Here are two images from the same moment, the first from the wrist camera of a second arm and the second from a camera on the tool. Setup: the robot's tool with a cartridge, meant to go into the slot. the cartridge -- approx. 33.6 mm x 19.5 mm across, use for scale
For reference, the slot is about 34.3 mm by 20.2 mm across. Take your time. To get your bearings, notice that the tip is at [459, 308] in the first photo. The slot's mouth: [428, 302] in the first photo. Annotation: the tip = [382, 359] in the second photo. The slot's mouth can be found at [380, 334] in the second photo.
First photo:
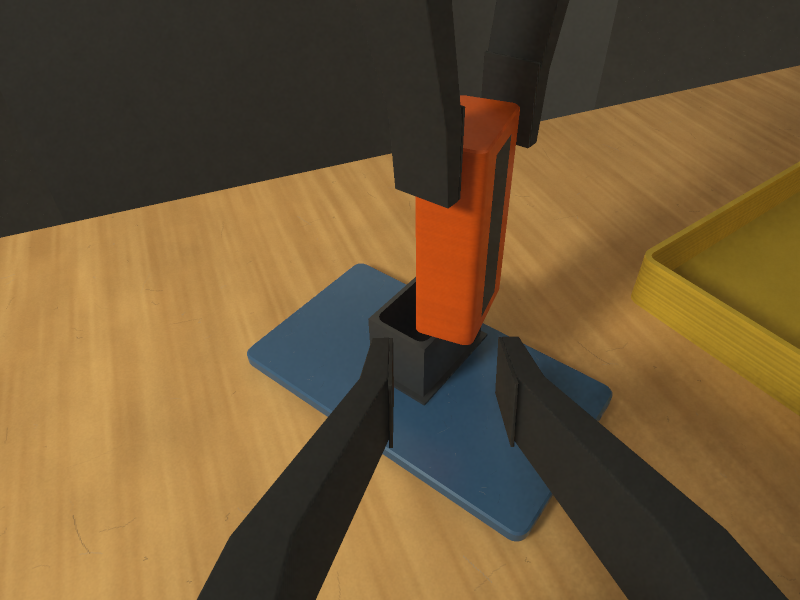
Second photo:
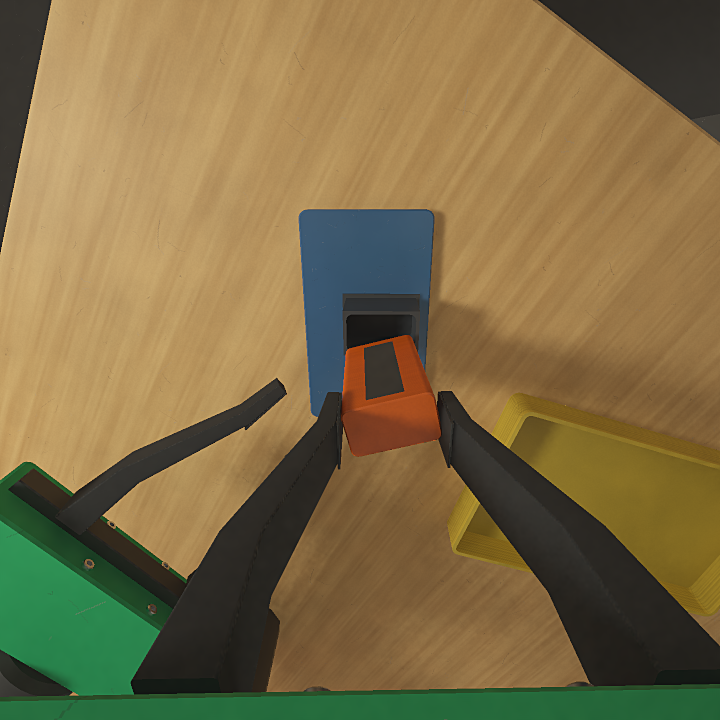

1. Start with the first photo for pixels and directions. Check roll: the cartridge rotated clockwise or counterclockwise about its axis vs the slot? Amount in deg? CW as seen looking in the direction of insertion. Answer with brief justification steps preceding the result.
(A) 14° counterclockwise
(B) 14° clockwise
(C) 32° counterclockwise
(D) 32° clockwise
Across its tip, its midline runs from [433, 301] to [485, 315]
Matched to the slot, that would run from [436, 297] to [482, 319]
So it's rolled about 14° counterclockwise
Final answer: A
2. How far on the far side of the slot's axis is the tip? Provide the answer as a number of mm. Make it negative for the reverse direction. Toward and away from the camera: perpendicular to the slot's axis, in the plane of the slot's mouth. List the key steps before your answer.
The first photo: tip at [459, 308], slot at [428, 302]
The second photo: tip at [382, 359], slot at [380, 334]
Let g be the gap along the axis, d the offset away from the first photo's camera, and s the offset to the right in the first photo
s ≈ 10.5 mm
In the first photo it looks -1.7 mm out along the axis: 0.72 g + 0.69 d - 0.02 s = -1.7
In the second photo it looks 0.4 mm across the axis (right is positive): 0.86 d + 0.52 s = 0.4
Solving: g = 3.6 mm, d = -5.9 mm
Final answer: -5.9
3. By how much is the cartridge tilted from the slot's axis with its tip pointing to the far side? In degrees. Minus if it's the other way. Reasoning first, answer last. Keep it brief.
If it were straight, the cartridge would be seen about 46° from end-on
It's seen about 49° from end-on
Its rear end leans 49 - 46 = 3° to the far side, so its tip points to the near side
Final answer: -3
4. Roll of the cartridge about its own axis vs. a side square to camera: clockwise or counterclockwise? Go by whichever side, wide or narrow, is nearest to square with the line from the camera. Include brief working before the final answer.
Across its tip, its midline runs from [433, 301] to [485, 315]
Square to the camera, that would run from [431, 306] to [486, 309]
So it's rolled about 17° clockwise
Final answer: clockwise
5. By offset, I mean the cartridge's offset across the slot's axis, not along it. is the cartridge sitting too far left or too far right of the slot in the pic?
too far right
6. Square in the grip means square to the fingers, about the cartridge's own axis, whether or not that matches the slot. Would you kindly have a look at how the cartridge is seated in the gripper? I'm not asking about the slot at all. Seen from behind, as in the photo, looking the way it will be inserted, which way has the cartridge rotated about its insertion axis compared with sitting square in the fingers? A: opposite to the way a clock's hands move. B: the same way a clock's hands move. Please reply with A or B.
A
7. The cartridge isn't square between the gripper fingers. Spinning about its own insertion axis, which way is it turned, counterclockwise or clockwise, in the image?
counterclockwise
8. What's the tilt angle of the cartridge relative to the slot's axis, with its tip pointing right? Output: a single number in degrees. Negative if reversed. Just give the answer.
0
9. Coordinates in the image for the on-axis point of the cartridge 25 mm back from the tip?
[462, 247]
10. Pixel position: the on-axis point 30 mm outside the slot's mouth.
[430, 233]
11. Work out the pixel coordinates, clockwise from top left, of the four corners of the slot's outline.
[375, 318], [433, 265], [479, 287], [423, 344]
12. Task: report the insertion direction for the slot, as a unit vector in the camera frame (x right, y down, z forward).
[0.00, 0.73, 0.68]
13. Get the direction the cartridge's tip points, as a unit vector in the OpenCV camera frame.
[0.01, 0.77, 0.64]
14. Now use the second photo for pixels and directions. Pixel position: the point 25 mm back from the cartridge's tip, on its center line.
[385, 379]
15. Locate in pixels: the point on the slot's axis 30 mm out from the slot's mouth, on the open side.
[381, 357]
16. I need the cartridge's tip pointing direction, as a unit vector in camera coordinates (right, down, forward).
[-0.01, -0.37, 0.93]
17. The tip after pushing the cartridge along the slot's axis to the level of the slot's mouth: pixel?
[382, 356]
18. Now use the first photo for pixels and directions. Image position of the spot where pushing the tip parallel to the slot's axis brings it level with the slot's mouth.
[458, 315]
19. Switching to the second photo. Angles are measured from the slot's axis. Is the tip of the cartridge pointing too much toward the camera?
No
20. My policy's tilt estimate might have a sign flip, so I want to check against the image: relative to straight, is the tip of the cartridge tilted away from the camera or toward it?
The tip is tilted away from the camera.
